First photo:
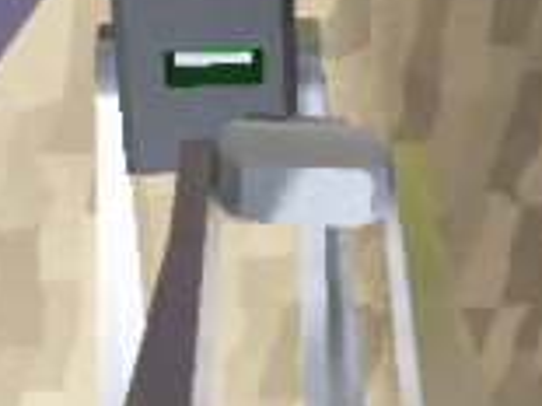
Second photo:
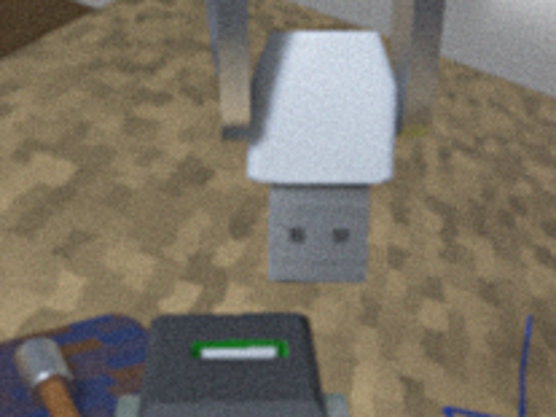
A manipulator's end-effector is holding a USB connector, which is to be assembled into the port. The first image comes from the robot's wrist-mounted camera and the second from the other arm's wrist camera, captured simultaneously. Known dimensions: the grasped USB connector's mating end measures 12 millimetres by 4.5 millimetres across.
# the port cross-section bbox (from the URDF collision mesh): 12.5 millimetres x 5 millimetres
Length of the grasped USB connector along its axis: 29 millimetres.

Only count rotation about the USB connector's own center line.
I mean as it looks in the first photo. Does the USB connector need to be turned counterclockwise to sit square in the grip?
Yes
